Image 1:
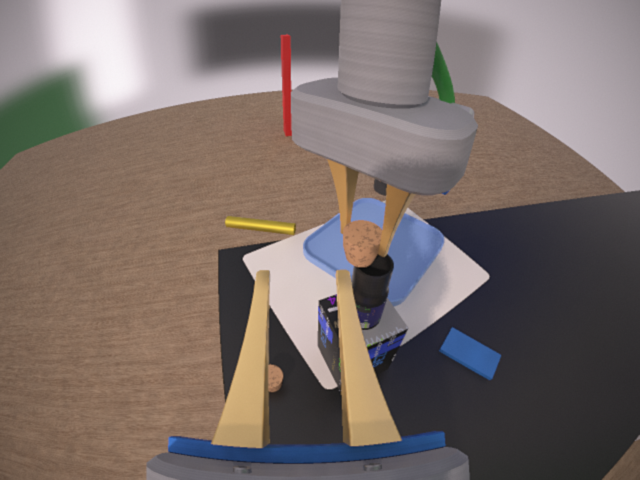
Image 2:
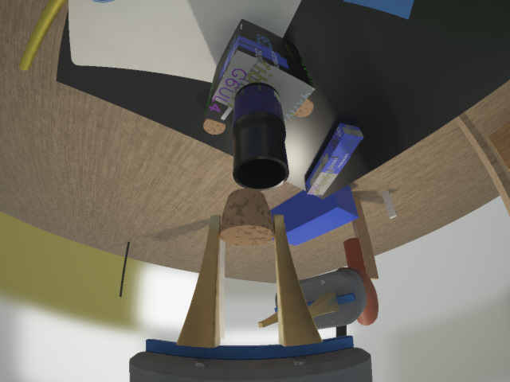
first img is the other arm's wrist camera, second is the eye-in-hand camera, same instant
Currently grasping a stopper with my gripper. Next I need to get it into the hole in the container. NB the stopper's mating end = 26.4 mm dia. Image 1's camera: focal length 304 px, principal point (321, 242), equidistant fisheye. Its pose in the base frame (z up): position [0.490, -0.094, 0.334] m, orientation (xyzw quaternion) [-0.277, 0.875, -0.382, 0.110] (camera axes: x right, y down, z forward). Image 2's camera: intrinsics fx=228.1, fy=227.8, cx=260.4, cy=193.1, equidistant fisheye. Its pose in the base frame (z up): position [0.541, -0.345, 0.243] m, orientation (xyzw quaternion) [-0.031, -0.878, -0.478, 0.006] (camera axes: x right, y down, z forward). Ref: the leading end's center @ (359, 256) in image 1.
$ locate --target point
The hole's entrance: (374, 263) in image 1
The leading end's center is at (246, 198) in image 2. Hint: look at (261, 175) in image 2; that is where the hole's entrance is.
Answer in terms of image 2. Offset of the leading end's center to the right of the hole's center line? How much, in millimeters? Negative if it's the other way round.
-8

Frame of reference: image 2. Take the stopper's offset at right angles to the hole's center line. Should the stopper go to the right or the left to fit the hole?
It should go to the right.

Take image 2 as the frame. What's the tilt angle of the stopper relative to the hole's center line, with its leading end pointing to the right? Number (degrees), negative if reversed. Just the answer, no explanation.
0

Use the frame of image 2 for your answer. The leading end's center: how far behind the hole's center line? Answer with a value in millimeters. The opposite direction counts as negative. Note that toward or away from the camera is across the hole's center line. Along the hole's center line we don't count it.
9

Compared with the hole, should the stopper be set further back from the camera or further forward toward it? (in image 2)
Further forward
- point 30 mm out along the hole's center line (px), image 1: (380, 233)
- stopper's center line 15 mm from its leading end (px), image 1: (362, 241)
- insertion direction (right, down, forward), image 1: [-0.02, 0.73, 0.68]
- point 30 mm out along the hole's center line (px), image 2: (263, 225)
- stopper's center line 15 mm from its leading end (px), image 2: (246, 223)
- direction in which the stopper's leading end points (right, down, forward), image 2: [-0.05, -0.84, 0.54]
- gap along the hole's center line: 9 mm
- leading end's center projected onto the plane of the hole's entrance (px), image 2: (246, 185)
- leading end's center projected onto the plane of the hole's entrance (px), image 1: (358, 264)

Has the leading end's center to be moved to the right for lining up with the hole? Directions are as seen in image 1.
yes
